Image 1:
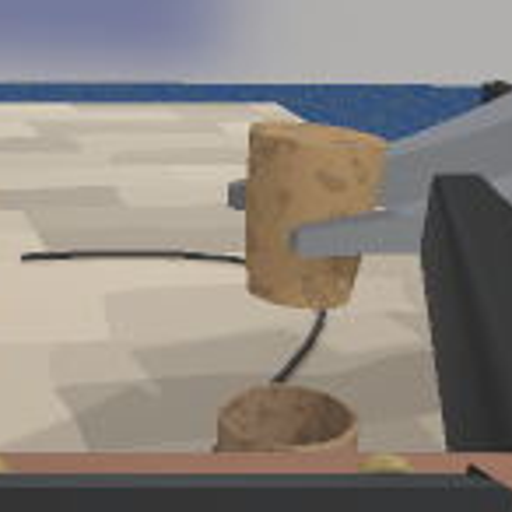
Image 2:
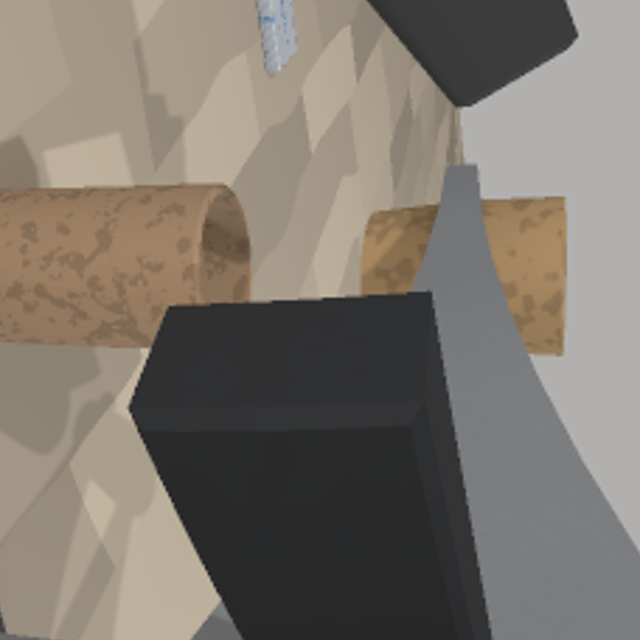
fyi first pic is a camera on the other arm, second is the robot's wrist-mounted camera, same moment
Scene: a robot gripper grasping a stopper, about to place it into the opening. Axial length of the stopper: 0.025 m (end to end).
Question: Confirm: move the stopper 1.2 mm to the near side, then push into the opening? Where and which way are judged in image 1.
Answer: No. Tilt the stopper's tail end 3 deg left and 3 deg to the near side, pivoting on its leading end. Then make that move, and guide it straight in.
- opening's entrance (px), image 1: (289, 413)
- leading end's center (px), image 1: (298, 292)
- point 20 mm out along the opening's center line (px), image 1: (299, 297)
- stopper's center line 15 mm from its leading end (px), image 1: (310, 197)
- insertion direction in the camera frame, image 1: [-0.06, 0.94, 0.33]
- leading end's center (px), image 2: (374, 272)
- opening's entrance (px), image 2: (227, 266)
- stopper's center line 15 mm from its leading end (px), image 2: (488, 275)
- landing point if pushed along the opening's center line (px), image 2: (228, 275)
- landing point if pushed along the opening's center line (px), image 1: (288, 410)
